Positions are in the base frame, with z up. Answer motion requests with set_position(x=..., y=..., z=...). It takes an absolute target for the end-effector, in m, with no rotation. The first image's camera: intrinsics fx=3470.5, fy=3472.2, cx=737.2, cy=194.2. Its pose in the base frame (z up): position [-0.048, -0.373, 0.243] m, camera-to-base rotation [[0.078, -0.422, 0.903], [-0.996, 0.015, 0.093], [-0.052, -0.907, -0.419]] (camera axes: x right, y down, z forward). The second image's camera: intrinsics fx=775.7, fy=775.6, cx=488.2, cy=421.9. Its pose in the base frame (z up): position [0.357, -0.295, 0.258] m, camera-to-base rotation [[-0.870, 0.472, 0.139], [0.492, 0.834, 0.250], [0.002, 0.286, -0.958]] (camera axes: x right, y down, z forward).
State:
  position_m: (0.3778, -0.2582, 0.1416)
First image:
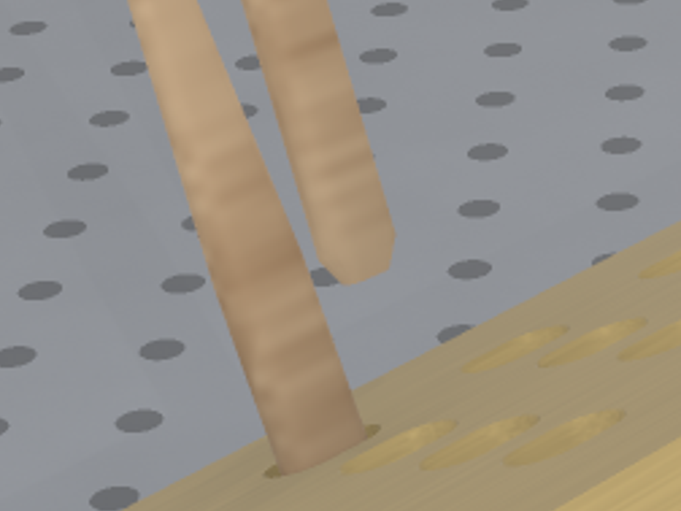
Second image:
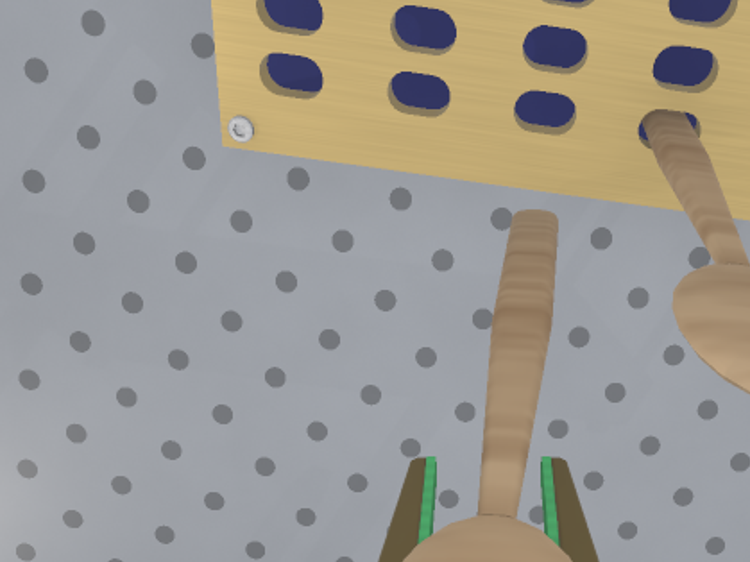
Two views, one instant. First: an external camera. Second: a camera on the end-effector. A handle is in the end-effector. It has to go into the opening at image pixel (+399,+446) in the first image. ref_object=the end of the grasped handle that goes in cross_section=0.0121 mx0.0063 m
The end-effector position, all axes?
(0.3778, -0.2582, 0.1416)
